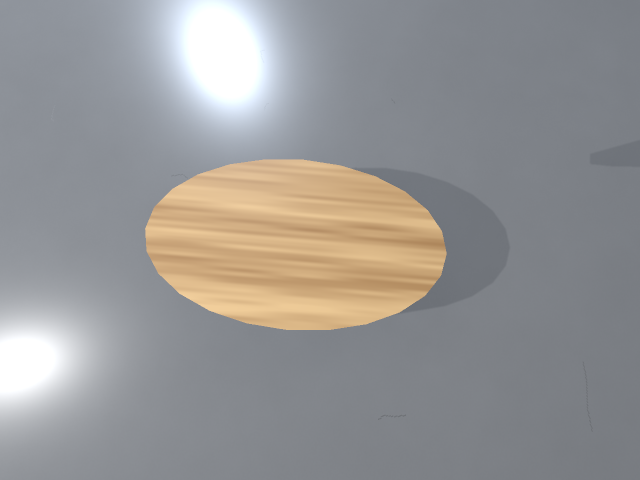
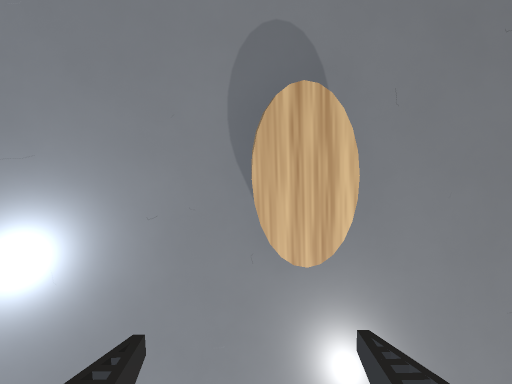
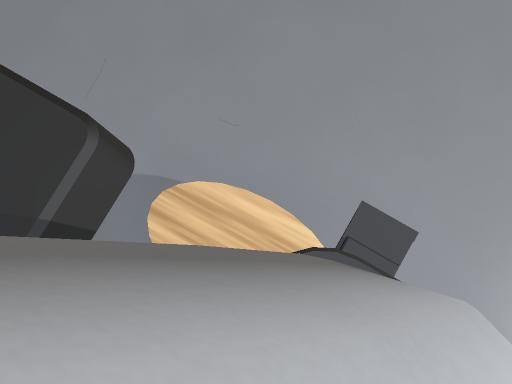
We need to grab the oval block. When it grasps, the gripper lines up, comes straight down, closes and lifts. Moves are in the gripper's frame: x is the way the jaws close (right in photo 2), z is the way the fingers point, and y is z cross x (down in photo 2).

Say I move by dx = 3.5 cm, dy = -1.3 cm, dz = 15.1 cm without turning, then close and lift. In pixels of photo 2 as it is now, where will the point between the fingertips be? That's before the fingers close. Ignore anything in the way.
(297, 212)

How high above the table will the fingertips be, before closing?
1.1 cm

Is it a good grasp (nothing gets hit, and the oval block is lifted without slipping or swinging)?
Yes
